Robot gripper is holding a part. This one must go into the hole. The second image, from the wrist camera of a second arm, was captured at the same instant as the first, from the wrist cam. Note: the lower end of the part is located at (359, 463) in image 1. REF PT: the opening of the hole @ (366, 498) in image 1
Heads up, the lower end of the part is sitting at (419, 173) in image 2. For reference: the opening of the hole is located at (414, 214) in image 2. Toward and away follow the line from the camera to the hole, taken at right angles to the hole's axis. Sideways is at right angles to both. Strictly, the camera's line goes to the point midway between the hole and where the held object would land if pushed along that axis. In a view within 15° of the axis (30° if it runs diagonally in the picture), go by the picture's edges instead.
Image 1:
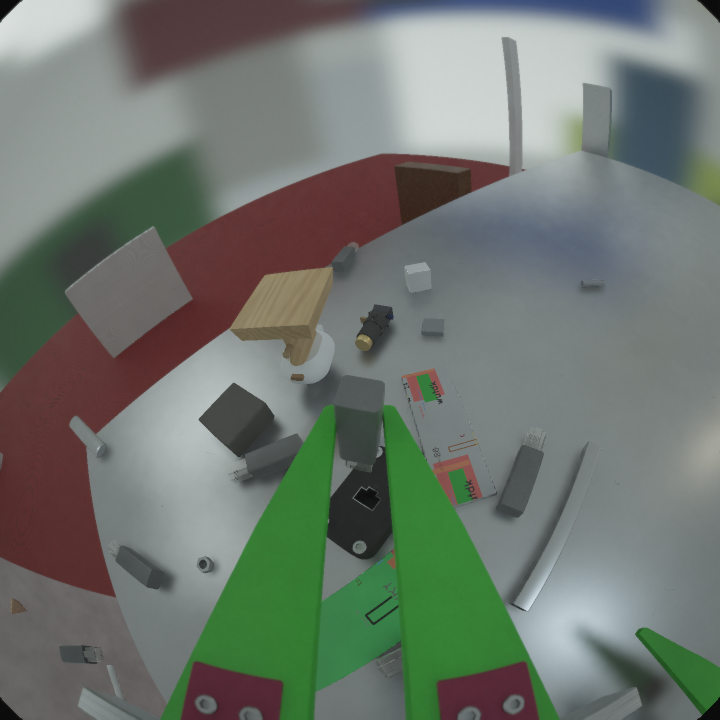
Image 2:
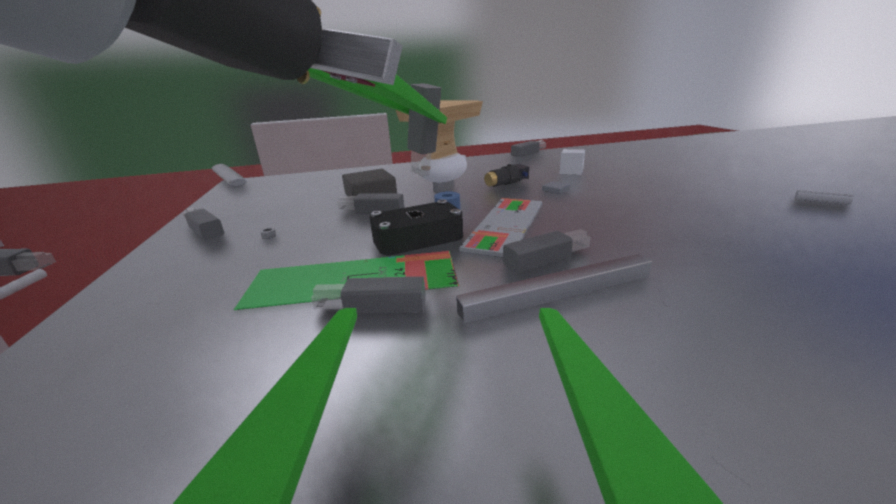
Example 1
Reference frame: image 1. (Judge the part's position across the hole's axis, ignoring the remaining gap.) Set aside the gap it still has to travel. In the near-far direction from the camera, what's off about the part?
It's too far from the camera.
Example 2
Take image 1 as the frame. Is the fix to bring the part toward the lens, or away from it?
Toward the lens, 7.7 mm.
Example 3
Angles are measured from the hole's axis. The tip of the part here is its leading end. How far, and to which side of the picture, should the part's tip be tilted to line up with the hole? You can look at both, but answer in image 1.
10° to the right
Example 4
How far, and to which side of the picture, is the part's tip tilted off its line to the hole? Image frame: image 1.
10° to the left
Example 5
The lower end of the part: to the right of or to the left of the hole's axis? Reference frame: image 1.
right
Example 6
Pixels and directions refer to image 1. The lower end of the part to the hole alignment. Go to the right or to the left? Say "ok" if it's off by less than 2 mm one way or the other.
left
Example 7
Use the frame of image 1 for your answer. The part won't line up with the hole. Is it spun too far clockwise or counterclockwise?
It's spun 24° too far counterclockwise.
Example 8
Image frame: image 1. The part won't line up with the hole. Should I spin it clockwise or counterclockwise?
Spin it 24° clockwise.
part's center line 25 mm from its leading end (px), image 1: (359, 437)
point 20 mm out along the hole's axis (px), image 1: (360, 486)
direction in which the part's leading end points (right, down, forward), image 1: [0.00, 0.70, 0.72]
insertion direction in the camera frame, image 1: [0.17, 0.67, 0.72]
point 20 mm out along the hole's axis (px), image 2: (411, 185)
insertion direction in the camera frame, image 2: [0.05, 0.90, 0.44]
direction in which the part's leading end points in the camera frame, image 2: [-0.11, 0.86, 0.50]
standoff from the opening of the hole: 26.0 mm
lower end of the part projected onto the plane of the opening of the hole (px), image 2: (422, 210)
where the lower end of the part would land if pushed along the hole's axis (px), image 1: (368, 483)
